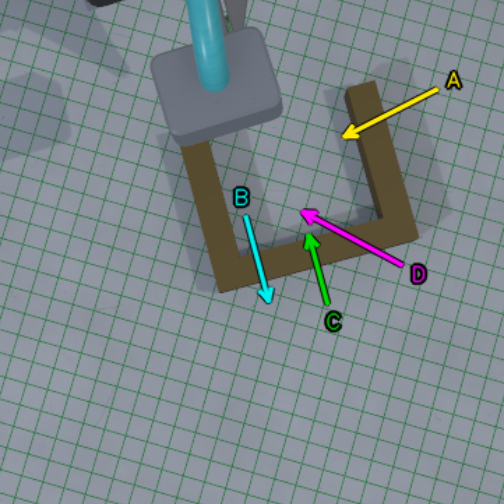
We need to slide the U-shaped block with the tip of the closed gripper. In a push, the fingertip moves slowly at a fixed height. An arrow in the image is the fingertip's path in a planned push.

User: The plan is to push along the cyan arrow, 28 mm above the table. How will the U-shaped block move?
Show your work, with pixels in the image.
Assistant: The push goes from (245, 216) to (268, 300).
In the image, it goes mostly down.
The center of mass is at (302, 208).
The push's line passes left of the center of mass.
Pushing down, left of the center of mass, turns it counterclockwise.
Answer: It slides, and turns counterclockwise by about 20° (seen from above).
